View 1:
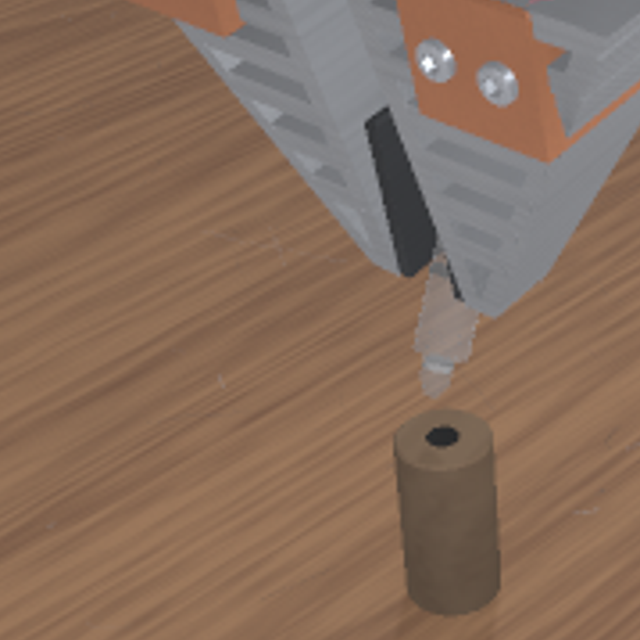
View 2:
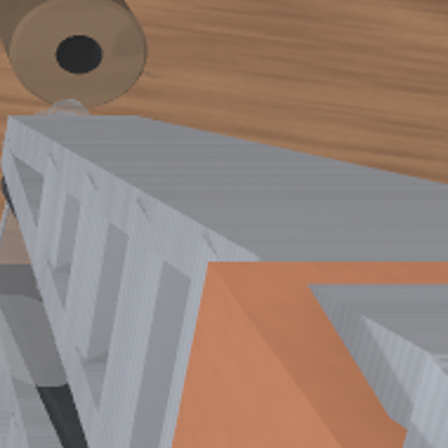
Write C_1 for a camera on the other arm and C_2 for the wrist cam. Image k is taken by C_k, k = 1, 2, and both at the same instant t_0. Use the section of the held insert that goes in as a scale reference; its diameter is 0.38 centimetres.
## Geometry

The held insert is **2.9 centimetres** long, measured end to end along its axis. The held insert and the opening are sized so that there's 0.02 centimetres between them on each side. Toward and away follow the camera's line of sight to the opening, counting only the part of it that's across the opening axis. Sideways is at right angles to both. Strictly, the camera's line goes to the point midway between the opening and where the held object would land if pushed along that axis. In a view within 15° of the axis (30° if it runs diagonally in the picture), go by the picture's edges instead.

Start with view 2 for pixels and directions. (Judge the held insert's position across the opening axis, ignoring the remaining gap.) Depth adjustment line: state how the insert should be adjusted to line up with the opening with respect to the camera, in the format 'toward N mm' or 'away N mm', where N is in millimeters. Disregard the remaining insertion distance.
toward 1.9 mm

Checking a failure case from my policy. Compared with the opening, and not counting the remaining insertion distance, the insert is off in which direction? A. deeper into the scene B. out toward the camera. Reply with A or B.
A

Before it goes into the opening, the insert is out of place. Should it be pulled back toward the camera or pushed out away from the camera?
Pulled back

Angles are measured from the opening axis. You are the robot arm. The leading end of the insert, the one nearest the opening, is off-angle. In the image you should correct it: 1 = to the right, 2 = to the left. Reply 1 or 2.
2

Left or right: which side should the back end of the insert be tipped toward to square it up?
Right

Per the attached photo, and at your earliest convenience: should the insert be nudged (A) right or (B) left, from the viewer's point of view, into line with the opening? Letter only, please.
A

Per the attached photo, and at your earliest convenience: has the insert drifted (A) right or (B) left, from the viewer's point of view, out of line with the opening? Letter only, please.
B

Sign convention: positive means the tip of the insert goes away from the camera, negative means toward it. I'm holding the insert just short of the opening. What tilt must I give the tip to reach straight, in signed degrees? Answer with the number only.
-12

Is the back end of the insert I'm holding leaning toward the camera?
Yes.

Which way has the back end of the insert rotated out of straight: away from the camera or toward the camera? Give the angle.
Toward the camera, 12°
